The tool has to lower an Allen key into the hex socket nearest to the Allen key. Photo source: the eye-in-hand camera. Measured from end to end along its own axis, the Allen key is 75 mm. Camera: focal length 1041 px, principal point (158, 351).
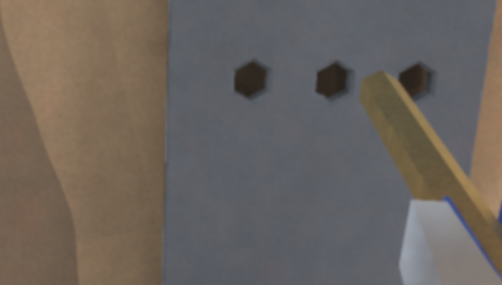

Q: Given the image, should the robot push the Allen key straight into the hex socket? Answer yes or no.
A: No. Swing the Allen key's back end 2° to the right and 4° toward the top of the picture, pivoting on its tip. Shift the Allen key 3.0 mm to the left and 2.7 mm toward the bottom of the picture. Then push it straight in.
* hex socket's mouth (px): (333, 83)
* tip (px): (378, 89)
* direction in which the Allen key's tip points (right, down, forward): [0.01, -0.49, 0.87]
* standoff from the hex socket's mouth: 18.0 mm
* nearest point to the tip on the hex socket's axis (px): (356, 108)
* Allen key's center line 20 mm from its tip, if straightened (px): (412, 122)
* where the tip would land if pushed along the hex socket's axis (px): (353, 66)
